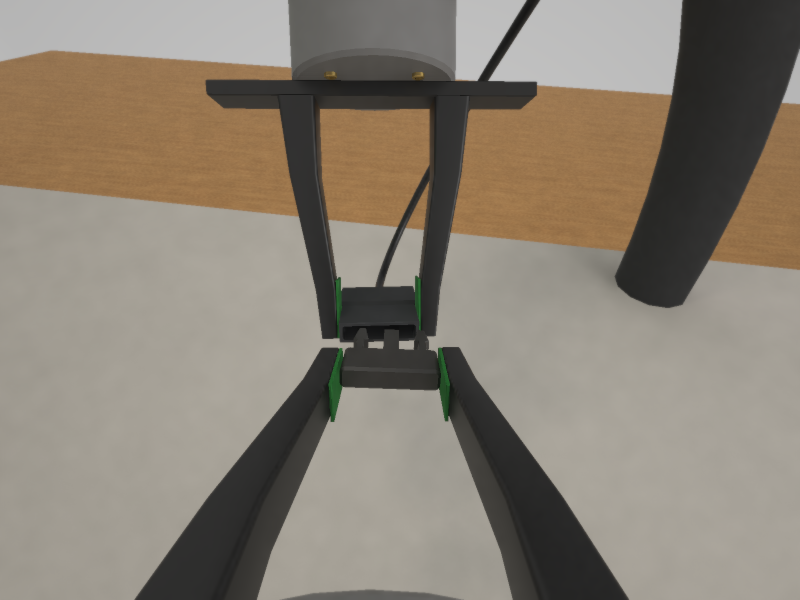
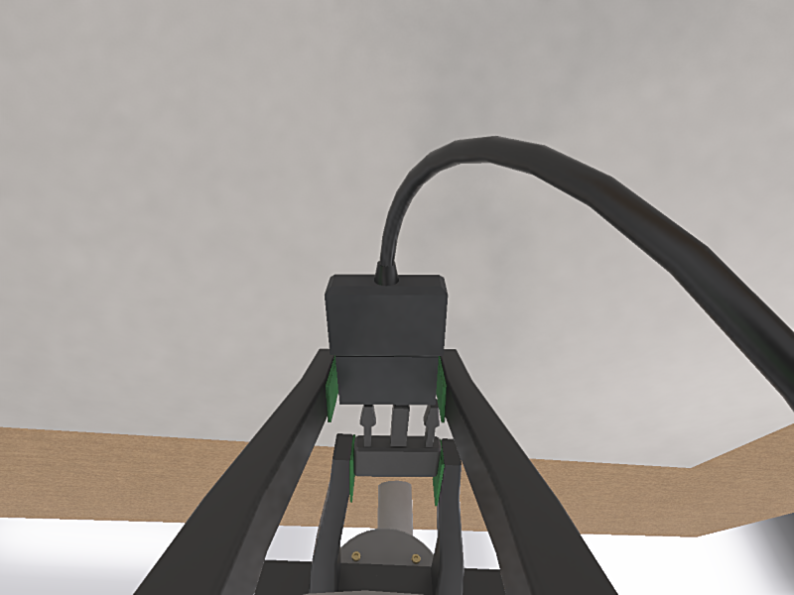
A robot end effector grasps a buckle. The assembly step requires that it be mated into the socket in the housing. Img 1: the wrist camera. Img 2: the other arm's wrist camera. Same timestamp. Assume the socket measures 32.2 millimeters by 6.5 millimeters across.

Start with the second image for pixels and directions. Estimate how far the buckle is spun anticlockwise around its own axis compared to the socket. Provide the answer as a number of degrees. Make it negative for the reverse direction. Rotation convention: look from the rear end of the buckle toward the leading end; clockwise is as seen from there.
-3

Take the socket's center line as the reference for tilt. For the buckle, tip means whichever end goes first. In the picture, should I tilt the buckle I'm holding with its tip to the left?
Yes

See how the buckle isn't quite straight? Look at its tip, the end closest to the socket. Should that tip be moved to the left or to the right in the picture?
Left

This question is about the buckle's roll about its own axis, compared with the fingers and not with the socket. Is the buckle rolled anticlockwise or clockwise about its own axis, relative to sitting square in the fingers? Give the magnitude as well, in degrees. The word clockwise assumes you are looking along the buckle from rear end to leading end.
Clockwise, 3 degrees

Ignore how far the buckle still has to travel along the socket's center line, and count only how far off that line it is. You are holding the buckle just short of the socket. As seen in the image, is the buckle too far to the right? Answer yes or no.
Yes

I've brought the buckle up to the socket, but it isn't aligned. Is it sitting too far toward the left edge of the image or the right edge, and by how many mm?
The right edge, 5.2 mm

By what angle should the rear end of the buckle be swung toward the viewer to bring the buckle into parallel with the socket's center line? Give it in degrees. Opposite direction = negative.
0
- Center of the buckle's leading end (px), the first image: x=391, y=334
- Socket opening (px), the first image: x=379, y=332
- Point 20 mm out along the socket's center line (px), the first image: x=380, y=353
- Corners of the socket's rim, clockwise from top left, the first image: x=342, y=326, x=416, y=324, x=416, y=338, x=342, y=340
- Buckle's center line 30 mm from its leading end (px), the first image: x=390, y=368
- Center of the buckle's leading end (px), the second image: x=401, y=402
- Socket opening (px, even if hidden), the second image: x=387, y=396
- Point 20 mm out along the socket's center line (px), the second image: x=388, y=434
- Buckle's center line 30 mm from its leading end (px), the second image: x=396, y=457
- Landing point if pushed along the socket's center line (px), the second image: x=401, y=396
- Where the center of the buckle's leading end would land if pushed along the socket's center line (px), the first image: x=391, y=331

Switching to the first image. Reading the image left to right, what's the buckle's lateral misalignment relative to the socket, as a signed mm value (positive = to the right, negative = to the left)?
+5.2 mm

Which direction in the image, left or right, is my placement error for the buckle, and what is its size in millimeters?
Right, 5.2 mm
